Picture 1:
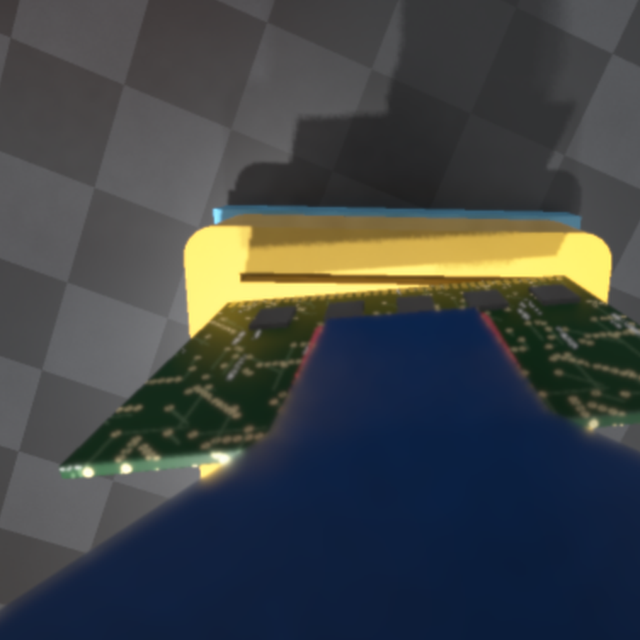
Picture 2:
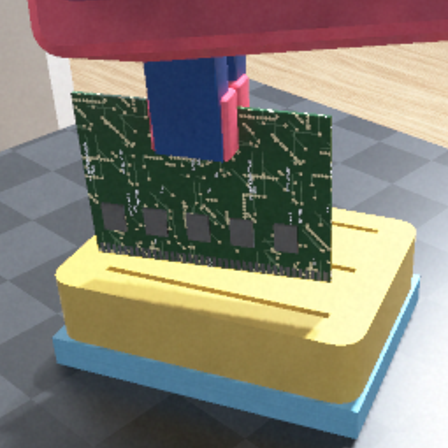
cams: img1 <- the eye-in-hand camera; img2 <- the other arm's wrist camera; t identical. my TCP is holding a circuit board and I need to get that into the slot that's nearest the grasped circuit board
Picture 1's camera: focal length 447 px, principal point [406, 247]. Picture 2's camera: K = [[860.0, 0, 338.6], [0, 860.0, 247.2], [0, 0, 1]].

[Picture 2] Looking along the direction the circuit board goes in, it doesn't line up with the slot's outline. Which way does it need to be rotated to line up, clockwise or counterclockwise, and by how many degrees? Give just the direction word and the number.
clockwise 5.4

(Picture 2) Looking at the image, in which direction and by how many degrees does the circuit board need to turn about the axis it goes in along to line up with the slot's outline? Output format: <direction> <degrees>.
clockwise 5.4

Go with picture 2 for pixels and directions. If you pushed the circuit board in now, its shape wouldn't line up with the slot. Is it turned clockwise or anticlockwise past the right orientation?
It's turned anticlockwise past it.
